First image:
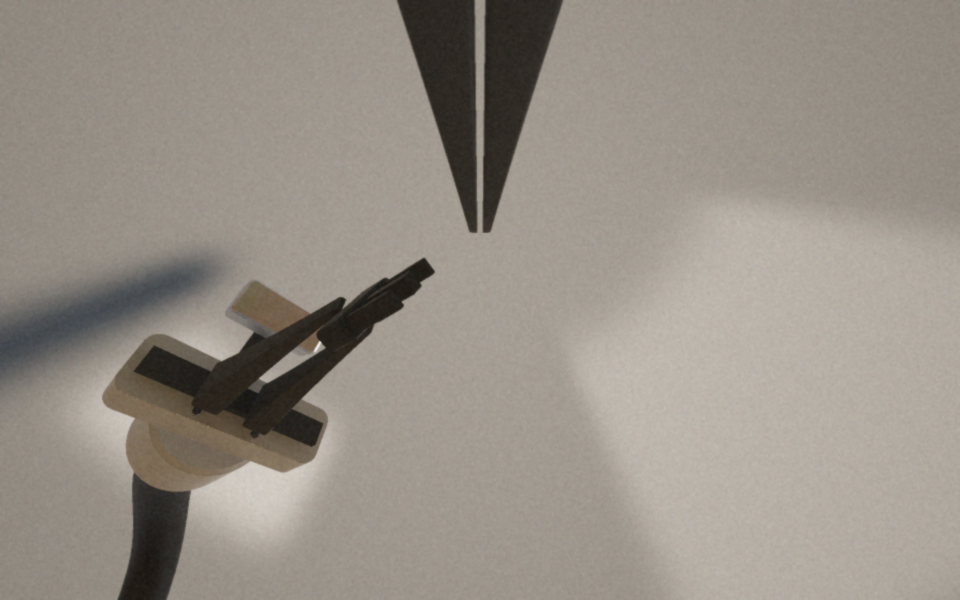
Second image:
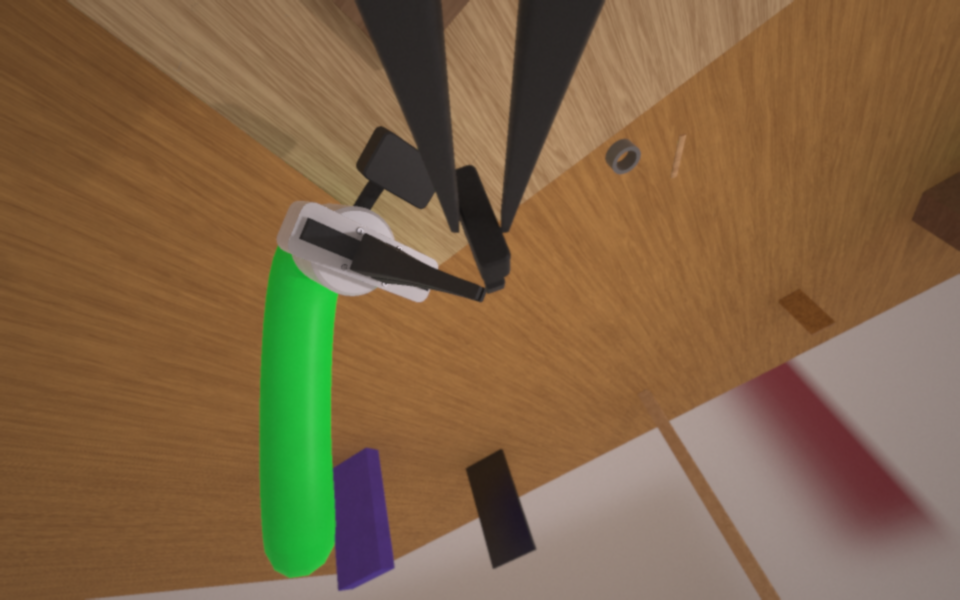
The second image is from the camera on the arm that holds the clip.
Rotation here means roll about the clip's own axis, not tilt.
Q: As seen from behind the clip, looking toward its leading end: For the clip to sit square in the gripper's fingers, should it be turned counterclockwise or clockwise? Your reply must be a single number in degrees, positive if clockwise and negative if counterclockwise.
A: 20
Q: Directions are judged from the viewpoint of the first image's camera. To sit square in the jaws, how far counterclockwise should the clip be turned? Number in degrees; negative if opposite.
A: 20
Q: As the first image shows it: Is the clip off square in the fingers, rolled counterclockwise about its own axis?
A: No
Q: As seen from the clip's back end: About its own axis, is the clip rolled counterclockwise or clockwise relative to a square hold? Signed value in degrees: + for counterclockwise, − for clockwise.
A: 20
